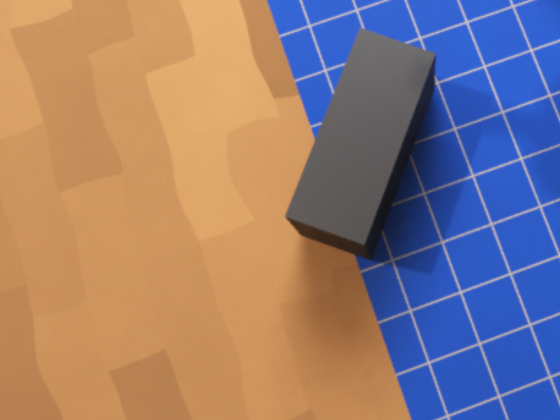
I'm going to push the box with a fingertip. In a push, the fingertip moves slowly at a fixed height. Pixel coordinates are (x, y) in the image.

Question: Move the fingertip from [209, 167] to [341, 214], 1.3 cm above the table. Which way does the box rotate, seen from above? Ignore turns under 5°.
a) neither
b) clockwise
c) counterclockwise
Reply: c
